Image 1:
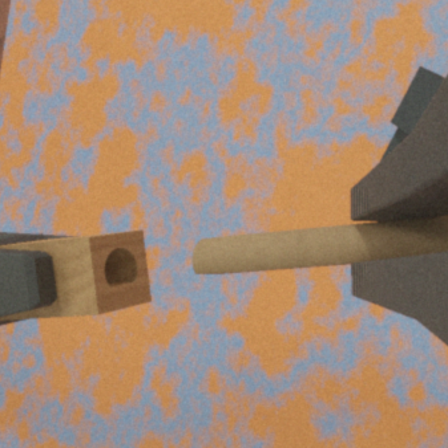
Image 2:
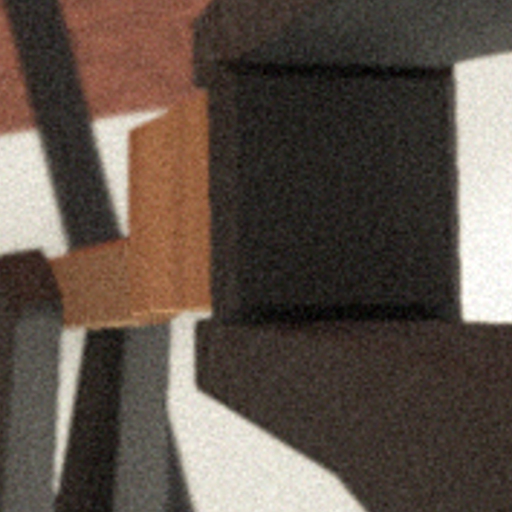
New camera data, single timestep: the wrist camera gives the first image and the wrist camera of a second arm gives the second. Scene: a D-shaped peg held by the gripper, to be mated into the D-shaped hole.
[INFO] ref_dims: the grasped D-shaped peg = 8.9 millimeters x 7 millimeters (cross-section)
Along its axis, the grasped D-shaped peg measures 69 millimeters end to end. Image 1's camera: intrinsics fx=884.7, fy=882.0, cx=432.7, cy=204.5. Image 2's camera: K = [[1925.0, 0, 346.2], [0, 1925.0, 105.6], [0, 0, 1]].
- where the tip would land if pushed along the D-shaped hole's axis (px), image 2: (225, 267)
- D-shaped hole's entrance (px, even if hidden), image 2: (216, 221)
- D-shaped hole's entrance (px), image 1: (121, 270)
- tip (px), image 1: (207, 261)
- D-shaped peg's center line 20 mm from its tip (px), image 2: (108, 285)
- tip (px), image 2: (154, 278)
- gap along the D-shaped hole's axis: 24.9 mm
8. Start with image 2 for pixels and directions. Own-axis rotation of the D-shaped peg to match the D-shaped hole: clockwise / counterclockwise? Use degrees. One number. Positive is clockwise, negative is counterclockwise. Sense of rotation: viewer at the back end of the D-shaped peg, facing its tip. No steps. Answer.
-8
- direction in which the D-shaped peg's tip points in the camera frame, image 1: [-0.92, 0.09, 0.39]
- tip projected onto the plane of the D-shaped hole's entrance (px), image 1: (106, 269)
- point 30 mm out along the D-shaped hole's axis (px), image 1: (241, 260)
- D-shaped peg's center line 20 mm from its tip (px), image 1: (296, 253)
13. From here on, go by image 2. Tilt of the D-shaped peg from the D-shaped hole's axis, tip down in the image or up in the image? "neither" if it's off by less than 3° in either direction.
neither
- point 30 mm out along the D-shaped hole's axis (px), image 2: (133, 240)
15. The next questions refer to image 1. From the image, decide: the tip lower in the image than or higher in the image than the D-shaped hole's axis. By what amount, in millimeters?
0.5 mm higher
